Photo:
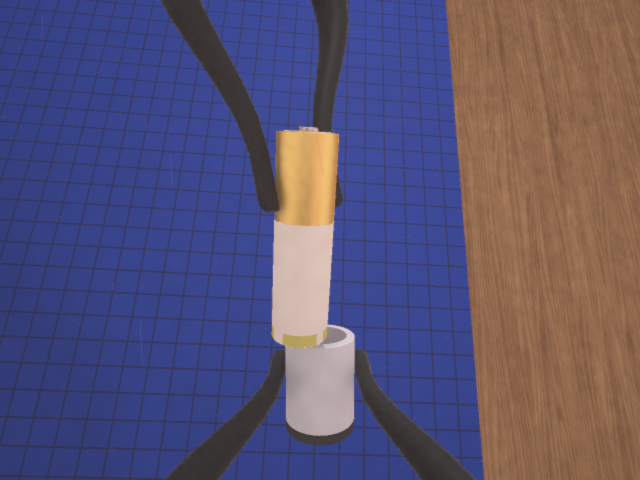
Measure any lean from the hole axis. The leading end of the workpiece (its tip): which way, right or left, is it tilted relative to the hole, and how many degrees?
Left, 3°
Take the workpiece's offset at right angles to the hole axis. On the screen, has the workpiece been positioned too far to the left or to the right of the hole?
It has been positioned too far to the left.
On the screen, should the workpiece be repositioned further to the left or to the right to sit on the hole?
It should be repositioned further to the right.
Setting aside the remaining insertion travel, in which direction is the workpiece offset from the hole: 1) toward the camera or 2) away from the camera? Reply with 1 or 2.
1
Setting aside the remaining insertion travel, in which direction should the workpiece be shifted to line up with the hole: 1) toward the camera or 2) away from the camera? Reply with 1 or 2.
2
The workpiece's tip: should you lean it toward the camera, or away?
toward
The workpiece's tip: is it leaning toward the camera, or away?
away
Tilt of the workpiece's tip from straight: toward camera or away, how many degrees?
Away, 9°
